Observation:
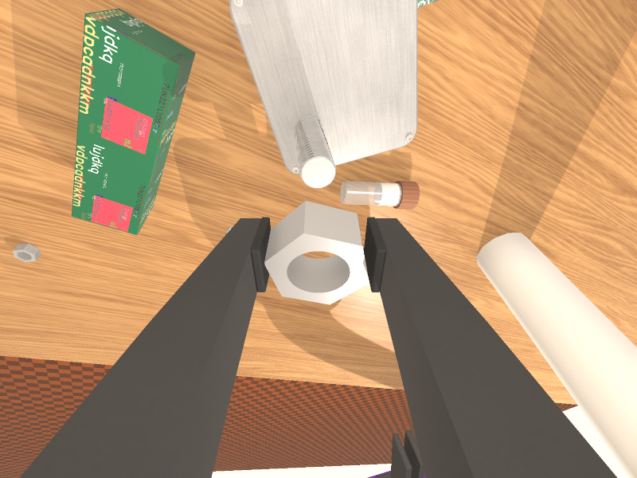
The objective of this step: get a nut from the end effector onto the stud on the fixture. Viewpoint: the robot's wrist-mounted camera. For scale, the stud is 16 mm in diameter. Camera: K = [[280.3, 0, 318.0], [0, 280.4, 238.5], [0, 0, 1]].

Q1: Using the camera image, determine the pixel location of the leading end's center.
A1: (318, 239)
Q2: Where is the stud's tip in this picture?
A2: (318, 173)
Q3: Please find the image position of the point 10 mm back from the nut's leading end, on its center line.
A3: (318, 263)
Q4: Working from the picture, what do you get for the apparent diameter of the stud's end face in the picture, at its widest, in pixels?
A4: 34 px
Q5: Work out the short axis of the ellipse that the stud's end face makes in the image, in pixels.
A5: 30 px
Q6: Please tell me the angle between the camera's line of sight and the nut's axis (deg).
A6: 42 degrees
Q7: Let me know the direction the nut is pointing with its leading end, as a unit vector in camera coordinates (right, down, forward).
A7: [0.00, -0.67, 0.74]
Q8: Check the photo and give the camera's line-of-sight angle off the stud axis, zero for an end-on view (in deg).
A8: 30 degrees
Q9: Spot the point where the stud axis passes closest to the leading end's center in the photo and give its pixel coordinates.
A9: (334, 244)
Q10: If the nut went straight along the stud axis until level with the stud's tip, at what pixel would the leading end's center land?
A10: (306, 168)
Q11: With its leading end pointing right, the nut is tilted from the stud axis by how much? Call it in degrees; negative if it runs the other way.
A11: 6
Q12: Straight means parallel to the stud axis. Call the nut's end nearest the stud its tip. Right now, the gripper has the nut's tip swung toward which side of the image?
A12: Right
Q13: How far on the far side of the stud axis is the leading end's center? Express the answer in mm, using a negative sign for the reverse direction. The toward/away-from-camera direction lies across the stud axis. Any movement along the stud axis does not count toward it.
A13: -3.3
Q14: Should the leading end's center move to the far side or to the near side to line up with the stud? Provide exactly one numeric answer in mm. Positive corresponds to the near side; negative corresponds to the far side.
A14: -3.3
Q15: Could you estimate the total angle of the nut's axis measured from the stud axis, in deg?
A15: 6 degrees
